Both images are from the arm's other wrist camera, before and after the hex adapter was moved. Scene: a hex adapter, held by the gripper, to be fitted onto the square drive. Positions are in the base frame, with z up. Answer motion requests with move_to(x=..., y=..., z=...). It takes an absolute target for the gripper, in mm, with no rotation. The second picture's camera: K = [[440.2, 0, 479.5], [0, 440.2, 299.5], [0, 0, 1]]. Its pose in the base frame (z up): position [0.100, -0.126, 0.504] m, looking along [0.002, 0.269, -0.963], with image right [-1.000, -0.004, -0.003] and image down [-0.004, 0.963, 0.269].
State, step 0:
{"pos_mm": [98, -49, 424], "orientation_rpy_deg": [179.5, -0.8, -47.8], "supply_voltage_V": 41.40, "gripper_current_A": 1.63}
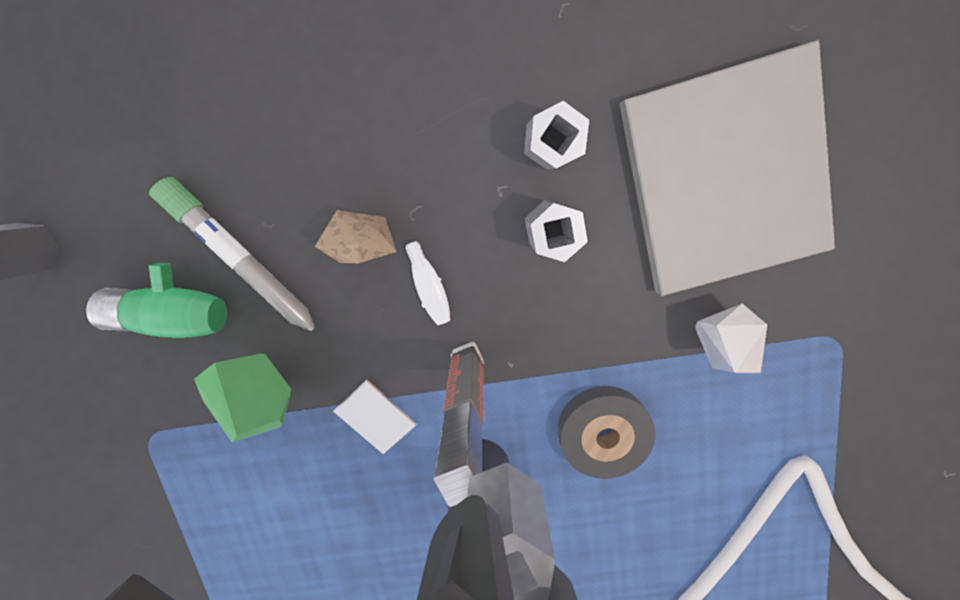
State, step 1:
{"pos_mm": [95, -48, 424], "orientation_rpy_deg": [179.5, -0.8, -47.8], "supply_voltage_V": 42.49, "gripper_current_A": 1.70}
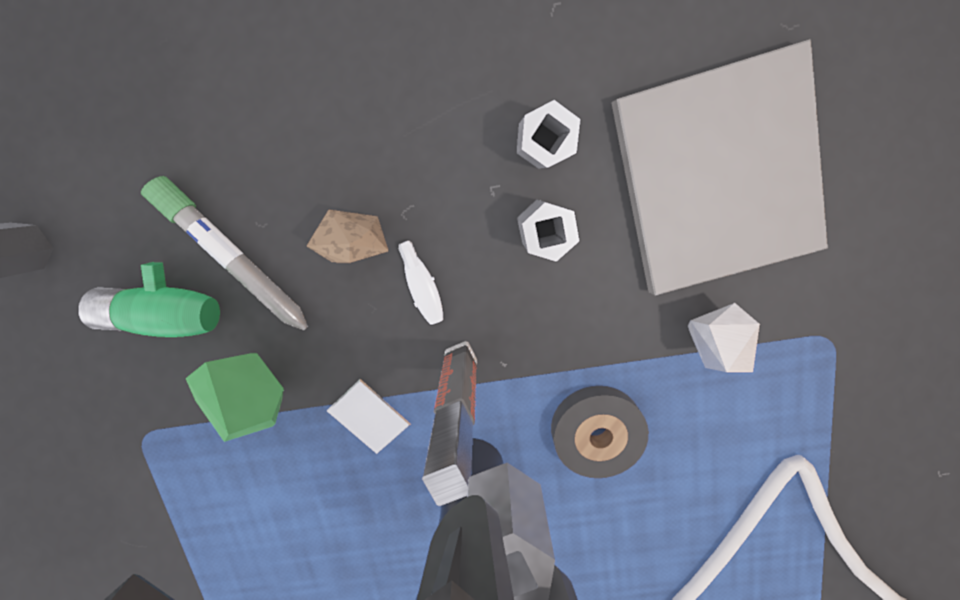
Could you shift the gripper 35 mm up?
move_to(x=95, y=-48, z=459)

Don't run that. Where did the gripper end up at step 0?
[98, -49, 424]
